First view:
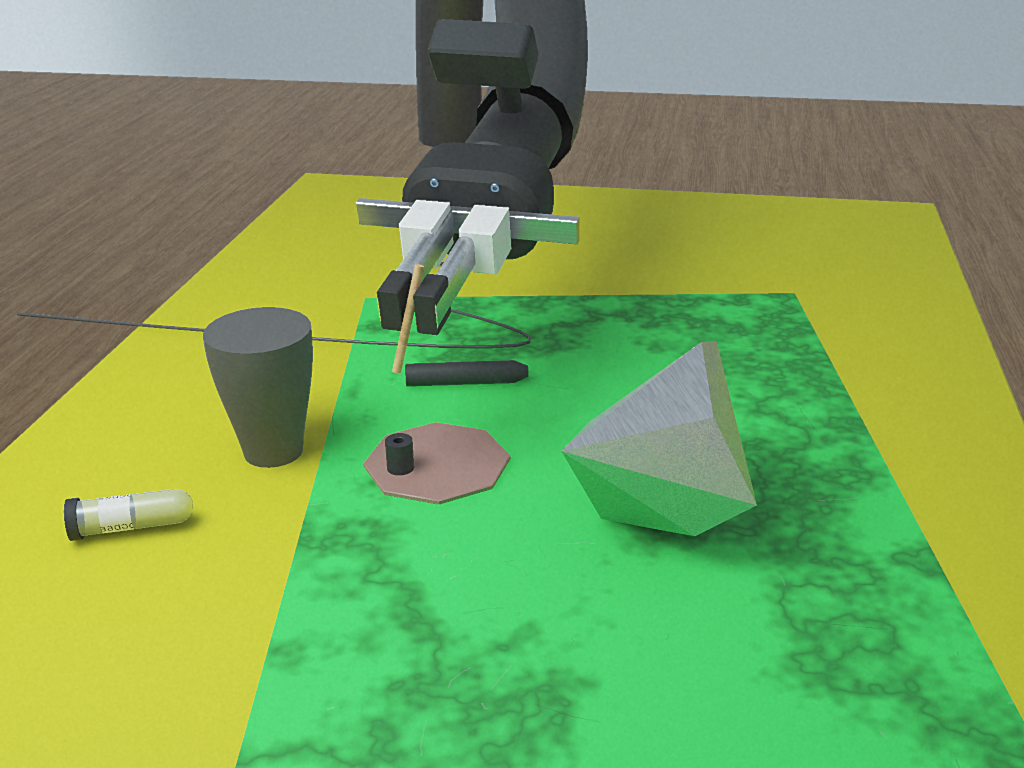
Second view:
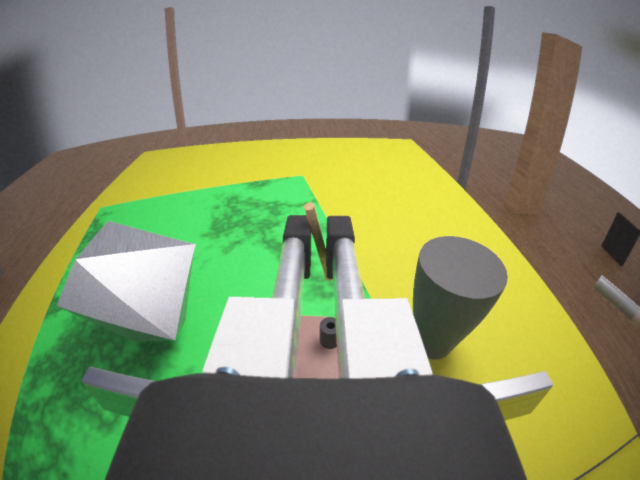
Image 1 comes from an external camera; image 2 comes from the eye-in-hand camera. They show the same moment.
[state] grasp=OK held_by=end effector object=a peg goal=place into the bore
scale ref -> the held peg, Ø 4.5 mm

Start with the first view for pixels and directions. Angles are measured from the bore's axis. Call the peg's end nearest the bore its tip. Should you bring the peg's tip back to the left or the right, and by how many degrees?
The right, 15.2°

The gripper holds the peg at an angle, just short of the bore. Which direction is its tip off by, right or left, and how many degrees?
Left, 15.2 degrees

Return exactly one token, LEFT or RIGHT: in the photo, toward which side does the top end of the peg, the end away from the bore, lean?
RIGHT

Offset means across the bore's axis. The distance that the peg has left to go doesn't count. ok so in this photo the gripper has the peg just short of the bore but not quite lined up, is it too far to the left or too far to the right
too far to the right

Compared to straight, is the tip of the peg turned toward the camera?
Yes

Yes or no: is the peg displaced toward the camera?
Yes

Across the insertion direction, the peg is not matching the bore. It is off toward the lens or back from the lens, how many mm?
Toward the lens, 2.3 mm.

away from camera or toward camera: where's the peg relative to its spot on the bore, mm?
toward camera, 2.3 mm
